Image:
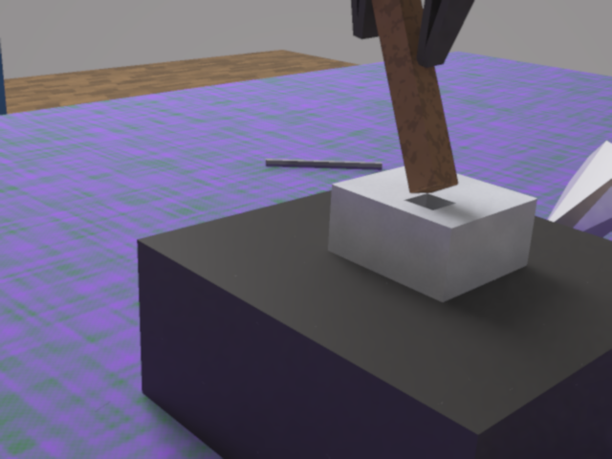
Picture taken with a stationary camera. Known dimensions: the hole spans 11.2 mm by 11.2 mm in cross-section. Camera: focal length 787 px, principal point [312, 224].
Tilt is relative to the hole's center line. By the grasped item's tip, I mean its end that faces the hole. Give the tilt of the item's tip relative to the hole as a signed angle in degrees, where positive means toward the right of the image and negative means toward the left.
+17°
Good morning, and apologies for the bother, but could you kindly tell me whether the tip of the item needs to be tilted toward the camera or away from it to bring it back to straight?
Away
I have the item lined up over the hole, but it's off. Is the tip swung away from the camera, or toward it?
Toward the camera.
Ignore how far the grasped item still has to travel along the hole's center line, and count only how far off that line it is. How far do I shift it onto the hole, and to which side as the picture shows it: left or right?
0.8 mm to the left
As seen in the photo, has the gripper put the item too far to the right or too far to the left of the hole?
It has put it too far to the right.
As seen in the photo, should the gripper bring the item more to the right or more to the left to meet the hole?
It should bring it more to the left.
